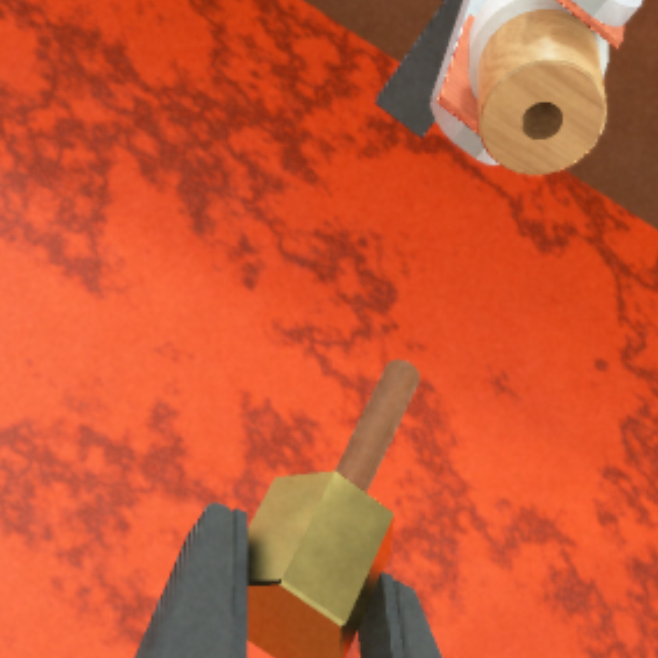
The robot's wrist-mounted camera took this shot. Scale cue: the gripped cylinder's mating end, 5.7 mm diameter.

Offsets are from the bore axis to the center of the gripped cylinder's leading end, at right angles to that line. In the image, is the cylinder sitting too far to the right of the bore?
No
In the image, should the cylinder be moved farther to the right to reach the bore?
Yes
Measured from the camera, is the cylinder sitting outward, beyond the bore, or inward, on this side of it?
Outward
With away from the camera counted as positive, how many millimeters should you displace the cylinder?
-23.9 mm
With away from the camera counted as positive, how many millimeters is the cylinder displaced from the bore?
23.9 mm
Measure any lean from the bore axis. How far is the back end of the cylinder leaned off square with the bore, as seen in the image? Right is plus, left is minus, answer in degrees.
-17°
